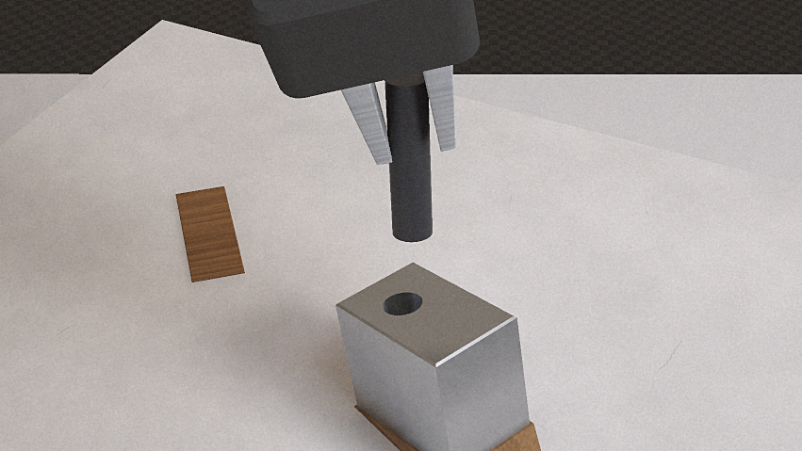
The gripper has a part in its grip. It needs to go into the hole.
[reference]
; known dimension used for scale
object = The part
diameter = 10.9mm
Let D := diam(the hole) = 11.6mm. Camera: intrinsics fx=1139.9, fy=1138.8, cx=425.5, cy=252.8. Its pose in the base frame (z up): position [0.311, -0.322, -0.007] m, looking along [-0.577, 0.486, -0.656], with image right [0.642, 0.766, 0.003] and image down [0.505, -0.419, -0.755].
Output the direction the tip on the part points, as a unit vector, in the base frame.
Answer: [0.16, -0.09, -0.98]
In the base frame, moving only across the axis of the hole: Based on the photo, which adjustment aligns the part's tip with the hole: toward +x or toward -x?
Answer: -x
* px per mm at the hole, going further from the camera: 1.9
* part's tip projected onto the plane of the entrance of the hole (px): (425, 305)
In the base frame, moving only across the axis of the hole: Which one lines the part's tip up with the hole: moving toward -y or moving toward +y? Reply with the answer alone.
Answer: -y
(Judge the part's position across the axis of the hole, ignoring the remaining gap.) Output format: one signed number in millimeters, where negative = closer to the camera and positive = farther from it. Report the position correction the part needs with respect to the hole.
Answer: 2.9
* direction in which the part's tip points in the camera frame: [0.03, 0.86, 0.51]
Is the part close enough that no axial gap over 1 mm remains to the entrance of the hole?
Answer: no
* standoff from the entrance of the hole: 24.2 mm
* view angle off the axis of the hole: 57 degrees
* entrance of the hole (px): (402, 303)
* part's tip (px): (412, 232)
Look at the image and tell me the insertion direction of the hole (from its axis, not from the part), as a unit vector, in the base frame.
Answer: [0.22, 0.00, -0.98]
